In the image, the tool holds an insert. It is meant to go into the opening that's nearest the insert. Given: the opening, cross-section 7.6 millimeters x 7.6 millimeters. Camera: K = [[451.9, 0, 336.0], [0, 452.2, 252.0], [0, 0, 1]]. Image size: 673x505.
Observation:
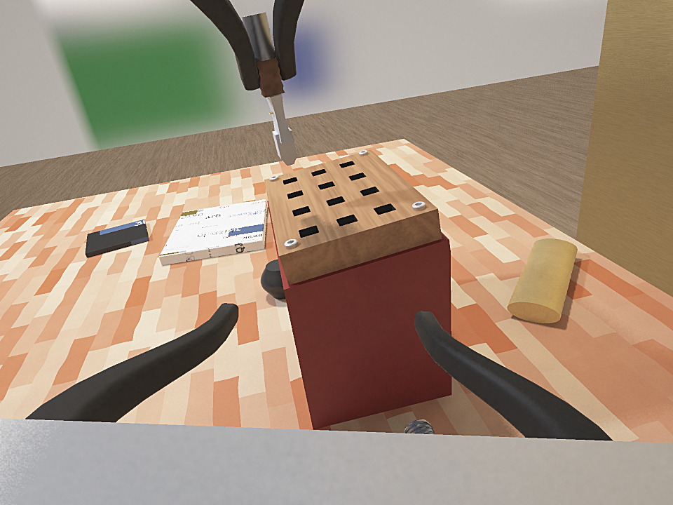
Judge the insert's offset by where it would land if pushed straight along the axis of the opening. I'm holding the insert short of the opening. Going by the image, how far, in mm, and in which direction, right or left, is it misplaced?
1 mm, right
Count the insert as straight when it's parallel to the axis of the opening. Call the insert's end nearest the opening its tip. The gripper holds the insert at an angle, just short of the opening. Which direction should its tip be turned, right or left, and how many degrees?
Right, 2 degrees
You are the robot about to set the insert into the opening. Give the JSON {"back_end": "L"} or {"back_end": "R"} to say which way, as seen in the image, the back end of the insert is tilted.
{"back_end": "R"}
